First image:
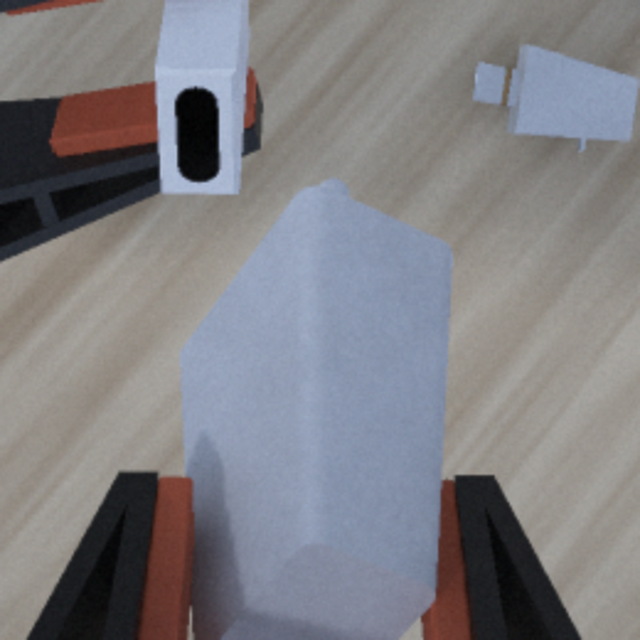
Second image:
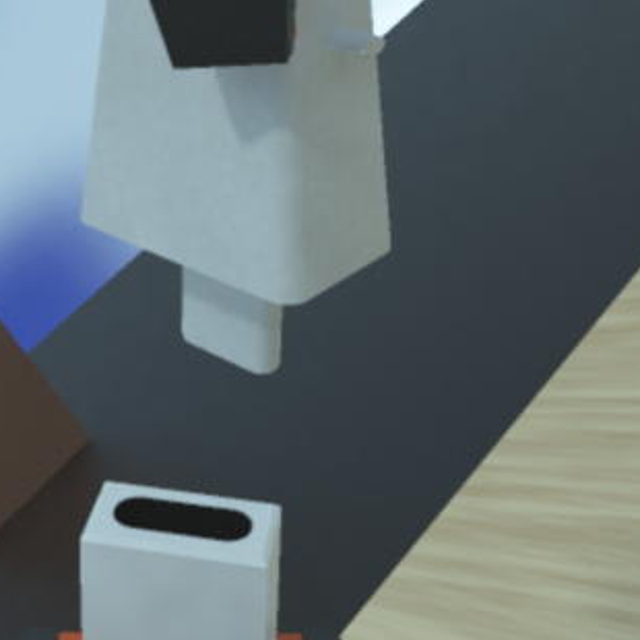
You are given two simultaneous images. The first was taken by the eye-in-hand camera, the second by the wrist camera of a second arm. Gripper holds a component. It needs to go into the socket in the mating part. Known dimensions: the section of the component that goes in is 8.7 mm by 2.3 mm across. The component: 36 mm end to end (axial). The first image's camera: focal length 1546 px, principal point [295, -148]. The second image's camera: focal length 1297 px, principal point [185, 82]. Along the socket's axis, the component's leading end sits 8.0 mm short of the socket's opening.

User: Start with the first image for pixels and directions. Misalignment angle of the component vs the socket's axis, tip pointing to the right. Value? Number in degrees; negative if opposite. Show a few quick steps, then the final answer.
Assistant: Tip at [313, 215]
30 mm back along its center line: [312, 546]
If it were straight, that would be at [312, 546]
The difference has a component of 0.0 px to the left
At about 16.29 px/mm, that's 0.0 / 16.29 = 0.0 mm
Its tail end leans asin(0.0 / 30) = 0° that way
Final answer: 0

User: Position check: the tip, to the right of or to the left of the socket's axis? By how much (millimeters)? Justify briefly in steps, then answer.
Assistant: Tip at [313, 215], socket at [197, 135]
Gap along the axis ≈ 8.0 mm
Pushed straight in, it lands at [313, 151]
Its miss has a component of 116.6 px to the right
Scale that way ≈ 12.07 px/mm
Offset = 116.6 / 12.07 = 9.7 mm
Final answer: 9.7 mm right

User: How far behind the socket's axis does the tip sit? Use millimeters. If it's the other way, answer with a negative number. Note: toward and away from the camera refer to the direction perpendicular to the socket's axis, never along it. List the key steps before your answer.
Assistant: The first image: tip at [313, 215], socket at [197, 135]
The second image: tip at [229, 351], socket at [182, 518]
Let g be the gap along the axis, d the offset away from the first image's camera, and s the offset to the right in the first image
s ≈ 9.7 mm
In the first image it looks 5.3 mm out along the axis: 0.62 g + 0.78 d - 0.05 s = 5.3
In the second image it looks 11.9 mm out along the axis: 0.79 g - 0.16 d + 0.59 s = 11.9
Solving: g = 8.0 mm, d = 1.0 mm
Final answer: 1.0

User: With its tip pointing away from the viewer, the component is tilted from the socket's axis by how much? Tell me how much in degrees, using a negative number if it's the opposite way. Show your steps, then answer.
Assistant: Tip at [313, 215]
30 mm back along its center line: [312, 546]
If it were straight, that would be at [312, 546]
The difference has a component of 0.0 px away from the viewer
At about 10.99 px/mm, that's 0.0 / 10.99 = 0.0 mm
Its tail end leans asin(0.0 / 30) = 0° that way
Final answer: 0

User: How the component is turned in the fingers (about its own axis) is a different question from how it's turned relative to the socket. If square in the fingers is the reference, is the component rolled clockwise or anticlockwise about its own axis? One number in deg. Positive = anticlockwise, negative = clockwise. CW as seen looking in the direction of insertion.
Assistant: -30

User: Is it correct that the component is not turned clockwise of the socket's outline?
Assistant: No

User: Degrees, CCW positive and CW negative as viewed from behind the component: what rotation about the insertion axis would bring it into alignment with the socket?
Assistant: 30°
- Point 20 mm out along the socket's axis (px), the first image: [178, 312]
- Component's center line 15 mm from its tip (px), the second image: [233, 165]
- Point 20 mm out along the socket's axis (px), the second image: [184, 261]
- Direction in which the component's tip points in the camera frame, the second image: [-0.01, 0.94, 0.33]
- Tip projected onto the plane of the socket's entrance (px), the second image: [227, 442]
